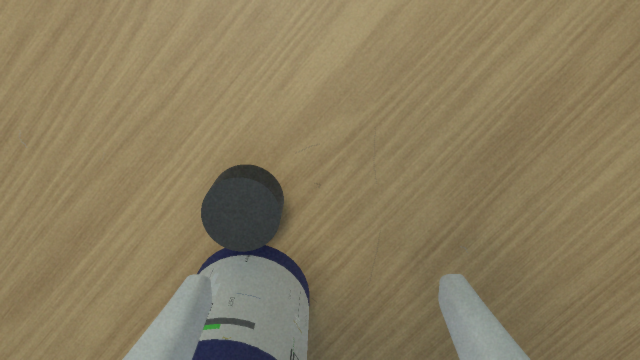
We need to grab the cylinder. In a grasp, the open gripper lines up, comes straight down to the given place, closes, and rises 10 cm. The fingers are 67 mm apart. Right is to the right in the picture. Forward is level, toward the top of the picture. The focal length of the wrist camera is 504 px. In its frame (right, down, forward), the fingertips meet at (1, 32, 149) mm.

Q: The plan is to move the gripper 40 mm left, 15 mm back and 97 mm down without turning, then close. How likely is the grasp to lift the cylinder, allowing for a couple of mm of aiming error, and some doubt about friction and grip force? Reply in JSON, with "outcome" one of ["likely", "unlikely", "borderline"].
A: {"outcome": "borderline"}
